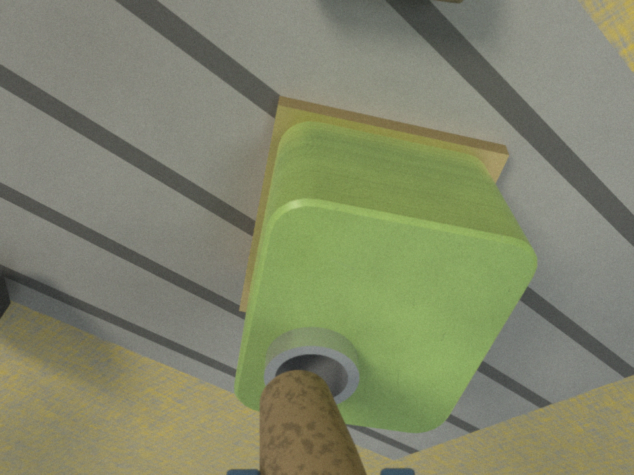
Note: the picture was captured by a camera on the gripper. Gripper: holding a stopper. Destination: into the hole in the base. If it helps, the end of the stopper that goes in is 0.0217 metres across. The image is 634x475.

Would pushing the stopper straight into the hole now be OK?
No. Tilt the stopper's tail end 10° left and 15° away from the camera, pivoting on its leading end. Move the stopper 4.4 mm right and 16.6 mm away from the camera. Then guide it straight in.

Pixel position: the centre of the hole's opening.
(311, 379)

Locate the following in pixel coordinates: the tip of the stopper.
(295, 400)

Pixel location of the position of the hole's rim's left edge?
(275, 378)

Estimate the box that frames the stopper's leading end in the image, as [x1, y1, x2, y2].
[259, 370, 330, 429]

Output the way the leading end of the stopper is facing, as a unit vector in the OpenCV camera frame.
[-0.18, -0.34, 0.92]

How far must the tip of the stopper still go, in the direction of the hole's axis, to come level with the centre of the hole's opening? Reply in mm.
20.6 mm

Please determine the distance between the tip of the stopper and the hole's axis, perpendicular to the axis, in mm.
17.2
